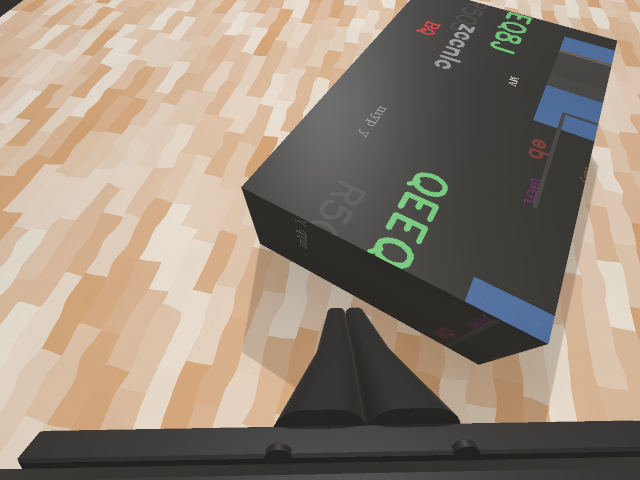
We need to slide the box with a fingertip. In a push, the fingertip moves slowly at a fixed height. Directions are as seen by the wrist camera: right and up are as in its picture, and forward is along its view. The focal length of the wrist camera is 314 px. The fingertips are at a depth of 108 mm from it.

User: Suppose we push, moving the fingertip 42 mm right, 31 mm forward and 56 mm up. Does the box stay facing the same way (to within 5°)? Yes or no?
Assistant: Yes

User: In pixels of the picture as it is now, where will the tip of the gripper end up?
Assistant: (433, 173)

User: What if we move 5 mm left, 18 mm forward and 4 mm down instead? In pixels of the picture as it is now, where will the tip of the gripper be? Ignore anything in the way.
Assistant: (329, 314)

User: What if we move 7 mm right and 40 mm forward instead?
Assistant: (352, 296)

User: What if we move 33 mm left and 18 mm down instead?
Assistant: (249, 369)

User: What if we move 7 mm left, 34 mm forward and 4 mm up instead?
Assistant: (324, 289)

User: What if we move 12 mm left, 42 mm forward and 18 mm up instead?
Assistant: (313, 258)

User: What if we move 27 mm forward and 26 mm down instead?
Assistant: (339, 361)

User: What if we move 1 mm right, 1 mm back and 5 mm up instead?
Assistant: (349, 302)
